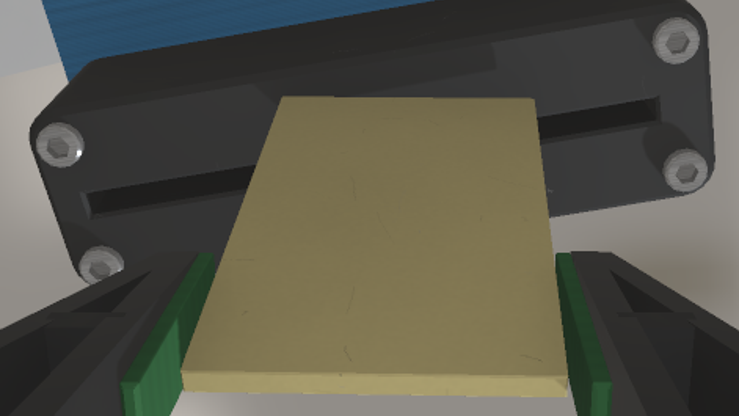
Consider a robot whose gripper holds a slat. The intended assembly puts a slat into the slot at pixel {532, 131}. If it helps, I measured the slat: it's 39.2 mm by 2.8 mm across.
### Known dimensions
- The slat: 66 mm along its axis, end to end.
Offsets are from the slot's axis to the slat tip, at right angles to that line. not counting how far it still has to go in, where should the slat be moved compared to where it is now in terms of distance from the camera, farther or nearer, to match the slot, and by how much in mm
farther, 9 mm
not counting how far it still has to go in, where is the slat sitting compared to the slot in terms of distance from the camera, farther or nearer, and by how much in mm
nearer, 9 mm
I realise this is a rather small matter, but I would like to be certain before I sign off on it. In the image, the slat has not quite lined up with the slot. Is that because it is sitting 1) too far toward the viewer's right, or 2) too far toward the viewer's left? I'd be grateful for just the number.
2
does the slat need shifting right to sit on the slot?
yes
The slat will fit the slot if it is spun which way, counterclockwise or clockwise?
counterclockwise
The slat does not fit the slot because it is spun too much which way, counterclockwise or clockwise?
clockwise
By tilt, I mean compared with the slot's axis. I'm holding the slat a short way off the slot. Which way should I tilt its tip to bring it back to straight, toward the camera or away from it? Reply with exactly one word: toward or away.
away
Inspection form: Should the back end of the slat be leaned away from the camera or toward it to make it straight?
The back end should be leaned 5.5° toward the camera.
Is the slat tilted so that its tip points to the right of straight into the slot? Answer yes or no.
yes
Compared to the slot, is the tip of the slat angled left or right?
Right.
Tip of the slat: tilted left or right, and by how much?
Right by 4.6°
